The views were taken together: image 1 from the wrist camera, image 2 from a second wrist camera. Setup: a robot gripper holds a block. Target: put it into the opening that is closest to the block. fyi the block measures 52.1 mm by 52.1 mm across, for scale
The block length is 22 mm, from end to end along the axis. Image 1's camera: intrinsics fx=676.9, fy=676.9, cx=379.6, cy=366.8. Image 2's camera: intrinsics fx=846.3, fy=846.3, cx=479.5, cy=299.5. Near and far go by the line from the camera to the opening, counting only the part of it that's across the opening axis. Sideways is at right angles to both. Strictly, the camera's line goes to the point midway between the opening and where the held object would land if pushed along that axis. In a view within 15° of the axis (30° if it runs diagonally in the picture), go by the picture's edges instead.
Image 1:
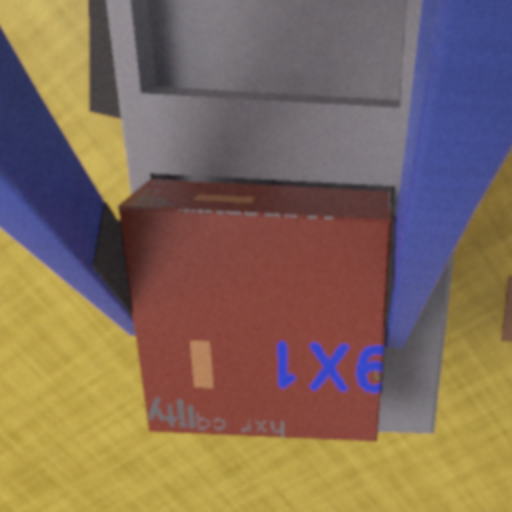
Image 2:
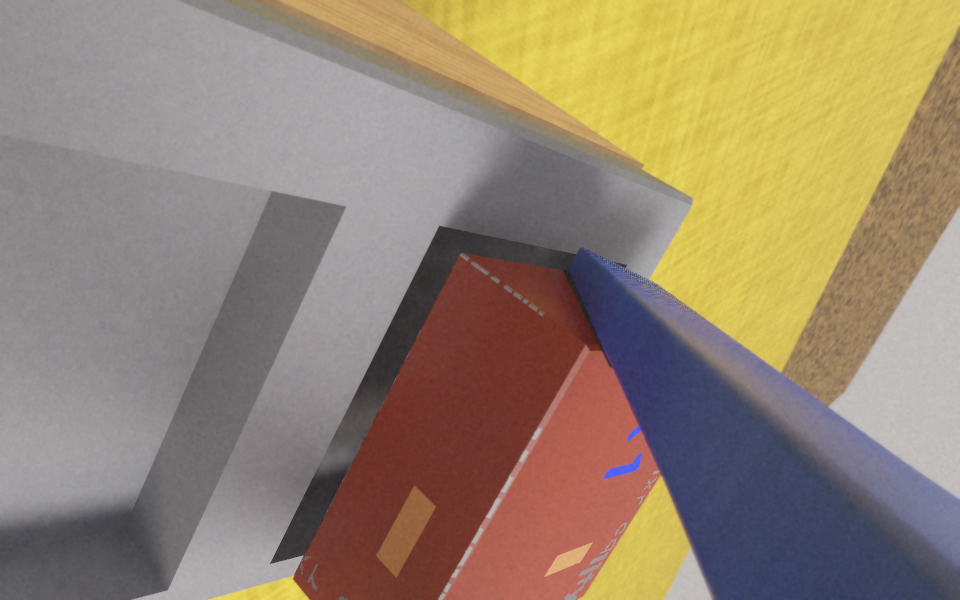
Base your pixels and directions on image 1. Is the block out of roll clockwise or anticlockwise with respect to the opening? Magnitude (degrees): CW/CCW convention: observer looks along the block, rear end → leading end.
0°
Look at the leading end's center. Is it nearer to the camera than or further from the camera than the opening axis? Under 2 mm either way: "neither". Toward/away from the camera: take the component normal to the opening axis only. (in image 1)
neither
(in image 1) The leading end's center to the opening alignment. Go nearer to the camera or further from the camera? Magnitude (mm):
Further, 1.1 mm
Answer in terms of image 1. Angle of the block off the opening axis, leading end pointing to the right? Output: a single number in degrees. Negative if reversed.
0
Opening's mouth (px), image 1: [275, 292]
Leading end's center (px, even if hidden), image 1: [273, 295]
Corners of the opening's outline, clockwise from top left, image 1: [149, 172], [395, 185], [381, 393], [173, 384]
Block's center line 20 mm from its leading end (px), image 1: [260, 332]
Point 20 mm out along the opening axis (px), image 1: [263, 328]
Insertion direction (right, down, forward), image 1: [0.00, -0.49, 0.87]
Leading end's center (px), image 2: [482, 412]
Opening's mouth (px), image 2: [468, 397]
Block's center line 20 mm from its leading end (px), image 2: [578, 494]
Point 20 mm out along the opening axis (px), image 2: [560, 475]
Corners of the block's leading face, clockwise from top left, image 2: [458, 255], [634, 284], [498, 516], [294, 572]
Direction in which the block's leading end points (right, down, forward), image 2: [-0.68, -0.52, 0.51]
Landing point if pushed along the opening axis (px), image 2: [464, 397]
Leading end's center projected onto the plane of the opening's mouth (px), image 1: [275, 288]
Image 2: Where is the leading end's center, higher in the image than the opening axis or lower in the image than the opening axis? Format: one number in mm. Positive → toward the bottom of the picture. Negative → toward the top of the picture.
+0.4
